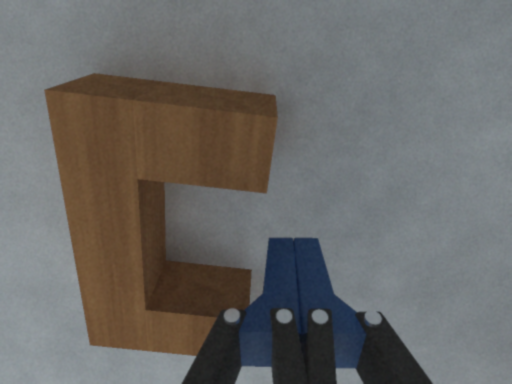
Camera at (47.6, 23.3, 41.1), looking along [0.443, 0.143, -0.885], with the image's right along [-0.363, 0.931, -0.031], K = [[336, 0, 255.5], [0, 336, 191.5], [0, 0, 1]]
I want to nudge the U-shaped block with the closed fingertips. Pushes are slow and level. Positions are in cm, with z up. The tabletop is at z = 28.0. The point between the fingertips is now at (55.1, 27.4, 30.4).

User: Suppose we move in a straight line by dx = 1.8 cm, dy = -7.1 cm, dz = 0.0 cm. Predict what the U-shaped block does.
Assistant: It slides along with almost no turn.
